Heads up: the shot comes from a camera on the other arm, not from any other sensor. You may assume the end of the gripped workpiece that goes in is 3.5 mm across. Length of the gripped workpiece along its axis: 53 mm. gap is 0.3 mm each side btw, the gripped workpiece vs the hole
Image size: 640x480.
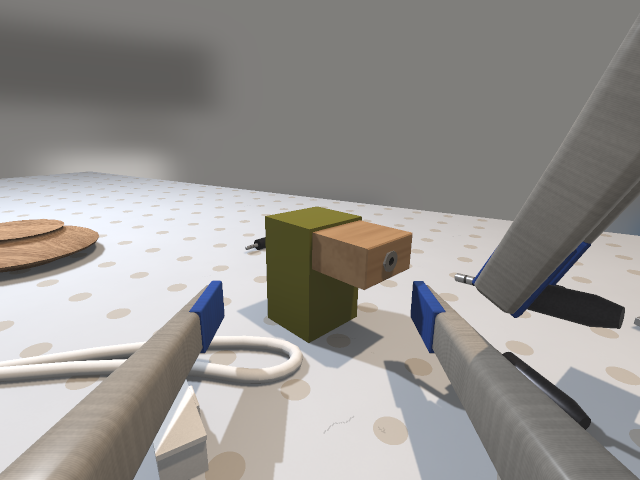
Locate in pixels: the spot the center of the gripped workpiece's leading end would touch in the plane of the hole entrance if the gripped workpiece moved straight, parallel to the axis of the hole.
(395,258)
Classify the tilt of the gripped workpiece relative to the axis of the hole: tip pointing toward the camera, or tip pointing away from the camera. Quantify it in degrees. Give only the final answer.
7 degrees away
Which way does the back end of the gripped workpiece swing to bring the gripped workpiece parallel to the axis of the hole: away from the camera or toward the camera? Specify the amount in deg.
7 degrees away
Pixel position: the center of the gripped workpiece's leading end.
(455,276)
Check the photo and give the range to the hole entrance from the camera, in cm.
16.5 cm
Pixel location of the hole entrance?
(391,261)
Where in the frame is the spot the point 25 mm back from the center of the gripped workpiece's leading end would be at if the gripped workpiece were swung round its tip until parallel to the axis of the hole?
(522,297)
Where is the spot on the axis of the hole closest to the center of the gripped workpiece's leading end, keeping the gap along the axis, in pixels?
(452,280)
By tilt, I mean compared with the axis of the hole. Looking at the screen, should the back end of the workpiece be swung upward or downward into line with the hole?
downward
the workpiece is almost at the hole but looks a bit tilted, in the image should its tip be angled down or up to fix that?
its tip should be angled up.
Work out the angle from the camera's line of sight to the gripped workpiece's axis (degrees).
63
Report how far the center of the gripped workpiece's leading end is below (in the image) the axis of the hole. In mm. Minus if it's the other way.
-1.9
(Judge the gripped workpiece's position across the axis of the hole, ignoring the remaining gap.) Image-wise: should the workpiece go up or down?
Down
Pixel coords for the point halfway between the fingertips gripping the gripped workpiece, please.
(504,293)
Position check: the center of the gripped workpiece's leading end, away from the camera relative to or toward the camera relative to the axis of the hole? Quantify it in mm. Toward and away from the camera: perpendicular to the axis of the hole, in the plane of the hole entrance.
2.9 mm away
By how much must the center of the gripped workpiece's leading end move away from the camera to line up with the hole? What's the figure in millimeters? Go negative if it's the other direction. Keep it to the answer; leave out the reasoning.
-2.9
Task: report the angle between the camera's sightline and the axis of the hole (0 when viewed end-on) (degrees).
60
